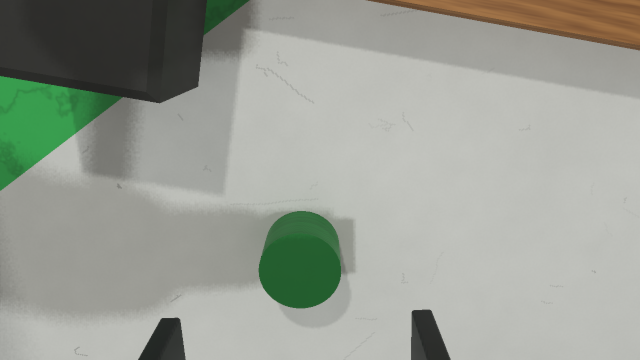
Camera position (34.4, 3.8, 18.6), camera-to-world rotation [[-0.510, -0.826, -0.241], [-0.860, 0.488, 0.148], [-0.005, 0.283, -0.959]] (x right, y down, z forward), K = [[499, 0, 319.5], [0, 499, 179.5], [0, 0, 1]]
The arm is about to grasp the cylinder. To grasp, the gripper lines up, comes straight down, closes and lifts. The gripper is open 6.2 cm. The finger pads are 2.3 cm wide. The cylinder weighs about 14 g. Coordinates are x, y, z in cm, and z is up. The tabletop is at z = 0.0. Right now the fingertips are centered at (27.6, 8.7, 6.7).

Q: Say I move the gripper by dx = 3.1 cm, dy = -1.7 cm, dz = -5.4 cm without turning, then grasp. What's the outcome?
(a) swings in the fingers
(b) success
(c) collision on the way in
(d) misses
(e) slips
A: d
